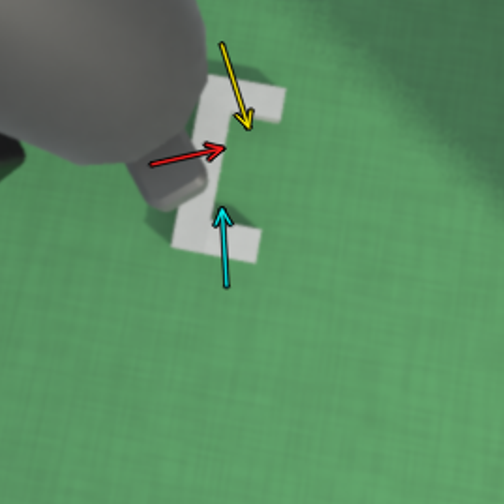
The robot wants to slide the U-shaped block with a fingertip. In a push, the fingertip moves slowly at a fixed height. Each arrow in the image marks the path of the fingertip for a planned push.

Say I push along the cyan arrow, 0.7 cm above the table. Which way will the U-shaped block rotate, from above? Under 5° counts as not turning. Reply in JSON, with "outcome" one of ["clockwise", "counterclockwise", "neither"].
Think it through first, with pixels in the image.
The push goes from (226, 286) to (222, 209).
In the image, it goes mostly up.
The center of mass is at (219, 165).
The push's line passes through the center of mass.
Pushing up, through the center of mass, slides it with almost no turn.
Answer: {"outcome": "neither"}
